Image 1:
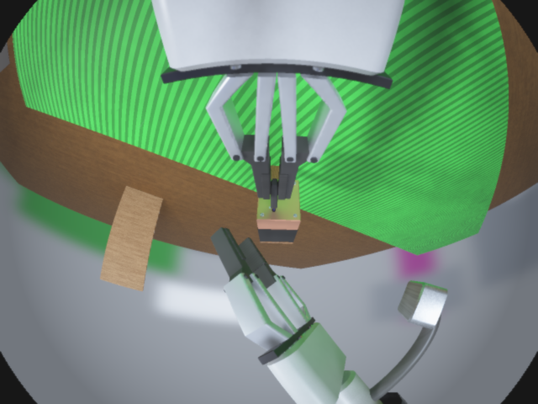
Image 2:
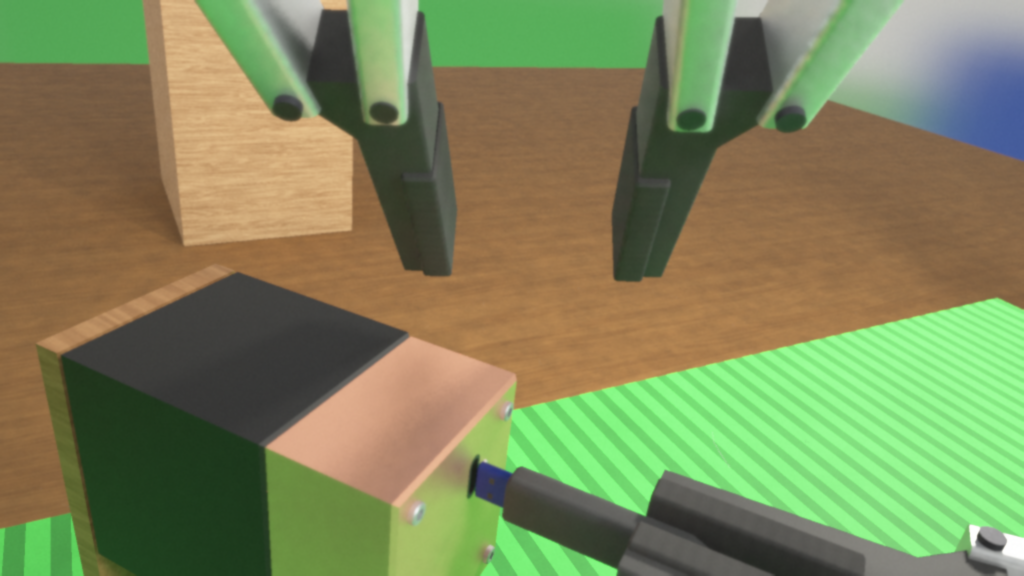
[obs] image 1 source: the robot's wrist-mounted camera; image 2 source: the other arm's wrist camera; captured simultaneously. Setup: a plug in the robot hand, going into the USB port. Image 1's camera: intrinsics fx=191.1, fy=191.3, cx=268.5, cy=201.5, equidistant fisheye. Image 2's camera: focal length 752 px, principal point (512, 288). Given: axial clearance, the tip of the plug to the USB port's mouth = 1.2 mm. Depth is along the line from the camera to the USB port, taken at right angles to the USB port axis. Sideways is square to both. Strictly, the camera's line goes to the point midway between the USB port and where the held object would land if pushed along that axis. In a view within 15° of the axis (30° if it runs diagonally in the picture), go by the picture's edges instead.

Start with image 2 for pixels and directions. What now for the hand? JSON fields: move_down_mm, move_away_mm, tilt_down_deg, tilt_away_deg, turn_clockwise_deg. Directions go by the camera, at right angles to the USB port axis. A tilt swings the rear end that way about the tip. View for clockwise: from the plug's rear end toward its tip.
{"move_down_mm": 0.0, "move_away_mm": 0.0, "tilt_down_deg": 0, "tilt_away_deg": 0, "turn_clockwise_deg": 0}
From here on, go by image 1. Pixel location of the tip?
(273, 207)
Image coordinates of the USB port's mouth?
(273, 207)
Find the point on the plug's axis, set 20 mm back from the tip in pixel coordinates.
(274, 197)
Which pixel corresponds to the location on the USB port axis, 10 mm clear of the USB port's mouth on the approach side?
(274, 203)
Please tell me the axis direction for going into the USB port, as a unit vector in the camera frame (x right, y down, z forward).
[0.01, 0.47, 0.88]
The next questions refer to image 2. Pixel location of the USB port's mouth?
(473, 476)
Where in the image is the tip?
(478, 478)
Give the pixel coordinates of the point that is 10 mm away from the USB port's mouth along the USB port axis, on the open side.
(519, 495)
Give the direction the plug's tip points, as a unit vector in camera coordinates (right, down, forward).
[-0.89, -0.28, 0.35]
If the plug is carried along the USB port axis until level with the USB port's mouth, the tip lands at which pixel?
(473, 476)
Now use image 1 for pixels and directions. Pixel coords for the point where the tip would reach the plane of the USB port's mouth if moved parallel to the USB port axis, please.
(273, 207)
